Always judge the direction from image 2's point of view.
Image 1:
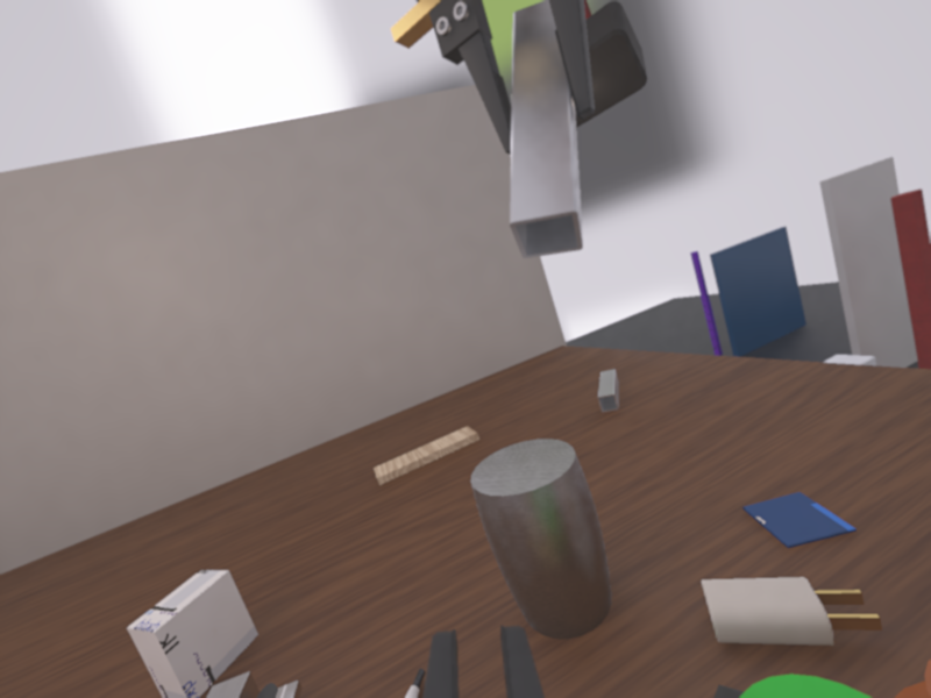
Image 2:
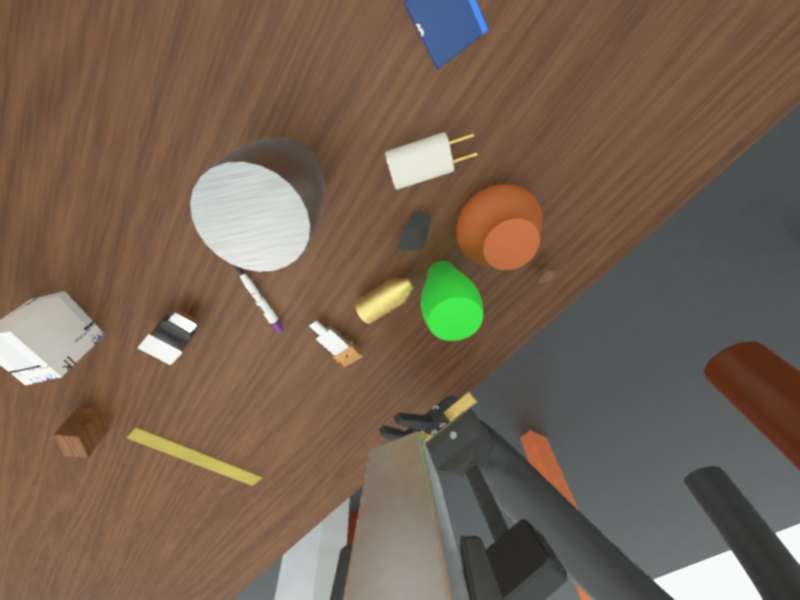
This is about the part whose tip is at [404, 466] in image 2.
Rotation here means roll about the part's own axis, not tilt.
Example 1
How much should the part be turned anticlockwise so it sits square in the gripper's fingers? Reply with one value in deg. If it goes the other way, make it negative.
-18
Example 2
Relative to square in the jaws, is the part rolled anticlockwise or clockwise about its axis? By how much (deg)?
18° anticlockwise
